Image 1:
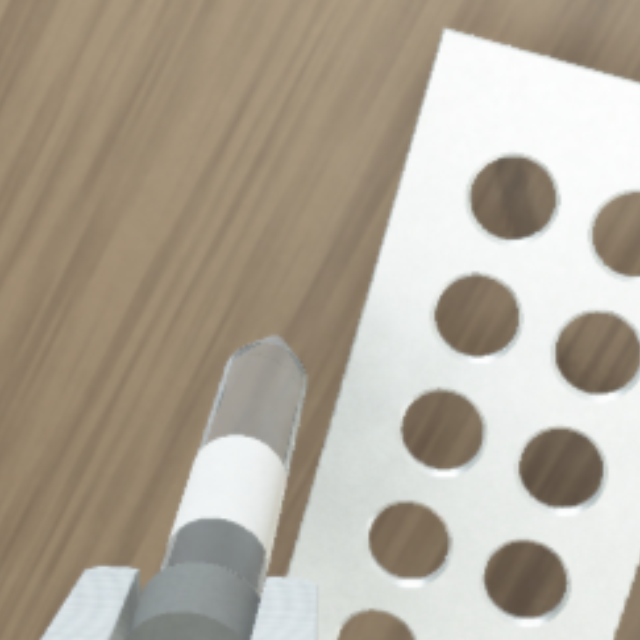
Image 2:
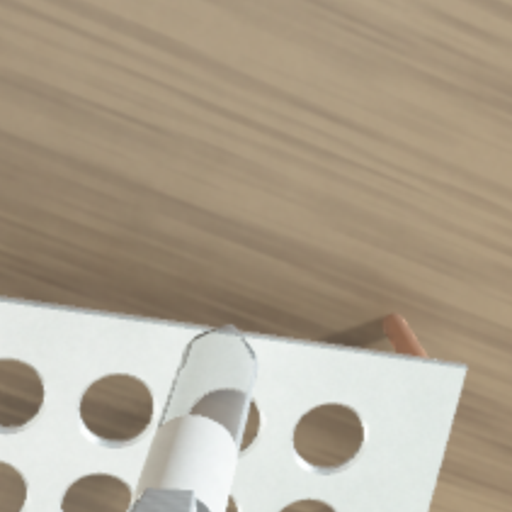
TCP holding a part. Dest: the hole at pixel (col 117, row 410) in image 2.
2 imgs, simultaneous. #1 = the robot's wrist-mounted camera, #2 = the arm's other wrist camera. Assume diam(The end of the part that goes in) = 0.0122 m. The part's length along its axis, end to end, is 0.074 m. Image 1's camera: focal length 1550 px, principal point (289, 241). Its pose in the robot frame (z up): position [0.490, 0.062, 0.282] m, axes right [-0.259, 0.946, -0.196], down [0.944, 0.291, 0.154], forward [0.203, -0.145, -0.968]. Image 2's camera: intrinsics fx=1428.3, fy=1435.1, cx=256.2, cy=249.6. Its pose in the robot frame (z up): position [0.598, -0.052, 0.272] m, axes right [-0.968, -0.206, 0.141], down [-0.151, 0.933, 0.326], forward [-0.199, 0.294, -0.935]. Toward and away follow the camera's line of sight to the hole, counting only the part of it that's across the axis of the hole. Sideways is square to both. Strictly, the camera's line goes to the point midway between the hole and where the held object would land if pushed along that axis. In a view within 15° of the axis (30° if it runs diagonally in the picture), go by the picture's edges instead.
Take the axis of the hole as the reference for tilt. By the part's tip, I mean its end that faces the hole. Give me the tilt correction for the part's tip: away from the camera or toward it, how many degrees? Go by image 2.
Away from the camera, 3°

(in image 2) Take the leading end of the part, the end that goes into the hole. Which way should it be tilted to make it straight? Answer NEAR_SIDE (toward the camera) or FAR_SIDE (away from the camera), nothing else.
FAR_SIDE

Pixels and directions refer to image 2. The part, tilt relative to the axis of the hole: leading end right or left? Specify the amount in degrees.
right, 15 deg

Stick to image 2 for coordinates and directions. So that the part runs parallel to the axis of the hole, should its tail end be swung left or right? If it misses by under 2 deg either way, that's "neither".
right

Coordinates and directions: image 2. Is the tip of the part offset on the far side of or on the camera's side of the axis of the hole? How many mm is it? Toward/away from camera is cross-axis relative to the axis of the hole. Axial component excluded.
camera's side, 20.9 mm
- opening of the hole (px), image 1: (441, 432)
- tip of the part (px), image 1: (274, 344)
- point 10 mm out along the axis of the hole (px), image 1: (435, 449)
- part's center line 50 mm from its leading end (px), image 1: (223, 535)
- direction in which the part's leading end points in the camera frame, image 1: [0.12, -0.41, 0.91]
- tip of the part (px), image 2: (229, 332)
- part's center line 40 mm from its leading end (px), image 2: (190, 465)
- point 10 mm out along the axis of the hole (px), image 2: (119, 435)
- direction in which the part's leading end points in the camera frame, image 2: [0.12, -0.41, 0.91]
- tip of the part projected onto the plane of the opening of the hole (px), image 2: (212, 281)
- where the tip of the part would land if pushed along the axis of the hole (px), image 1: (304, 313)
